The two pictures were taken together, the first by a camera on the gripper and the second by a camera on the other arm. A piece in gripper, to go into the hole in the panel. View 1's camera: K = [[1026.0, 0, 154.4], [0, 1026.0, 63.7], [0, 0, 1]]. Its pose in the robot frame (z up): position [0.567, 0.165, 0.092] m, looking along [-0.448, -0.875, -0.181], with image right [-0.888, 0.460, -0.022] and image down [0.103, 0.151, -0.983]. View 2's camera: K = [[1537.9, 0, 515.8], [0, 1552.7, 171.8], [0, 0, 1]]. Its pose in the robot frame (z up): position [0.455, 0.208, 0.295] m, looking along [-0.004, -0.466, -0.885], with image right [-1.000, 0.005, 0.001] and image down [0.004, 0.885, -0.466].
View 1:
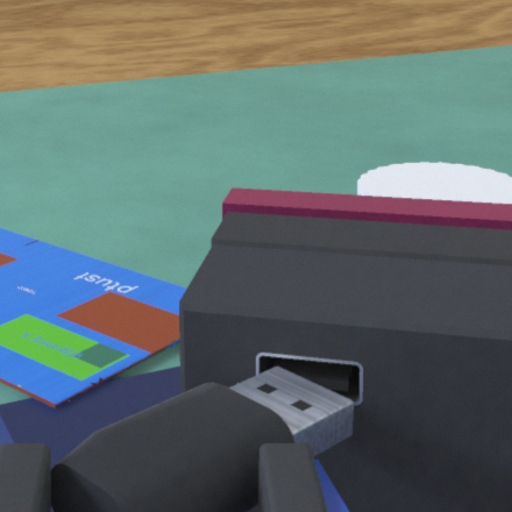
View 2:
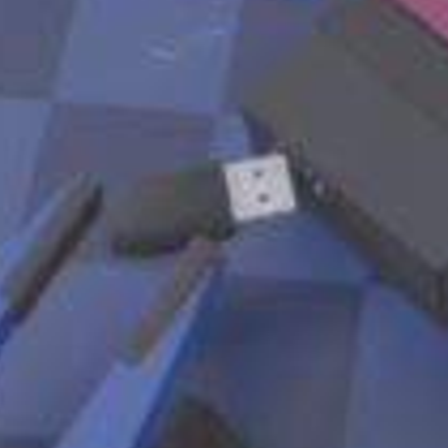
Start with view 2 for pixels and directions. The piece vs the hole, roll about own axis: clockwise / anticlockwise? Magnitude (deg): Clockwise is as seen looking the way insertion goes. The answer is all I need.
1 degree clockwise

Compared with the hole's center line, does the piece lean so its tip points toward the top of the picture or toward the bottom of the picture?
down

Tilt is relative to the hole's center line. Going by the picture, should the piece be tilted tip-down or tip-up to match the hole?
tip-up

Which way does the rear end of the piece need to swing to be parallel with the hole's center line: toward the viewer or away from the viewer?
toward

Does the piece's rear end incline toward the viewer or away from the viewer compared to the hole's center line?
away
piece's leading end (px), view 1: [314, 399]
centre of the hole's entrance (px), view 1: [308, 378]
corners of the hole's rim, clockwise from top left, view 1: [258, 355], [359, 365], [359, 402], [259, 391]
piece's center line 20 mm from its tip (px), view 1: [196, 458]
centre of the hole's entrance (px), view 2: [299, 168]
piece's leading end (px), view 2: [291, 185]
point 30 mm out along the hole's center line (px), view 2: [184, 273]
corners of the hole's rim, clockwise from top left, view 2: [275, 143], [320, 181], [322, 193], [278, 155]
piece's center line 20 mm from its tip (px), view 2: [188, 207]
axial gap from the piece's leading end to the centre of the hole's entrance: 3.3 mm
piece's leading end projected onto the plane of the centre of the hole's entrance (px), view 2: [303, 173]
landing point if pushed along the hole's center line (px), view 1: [317, 386]
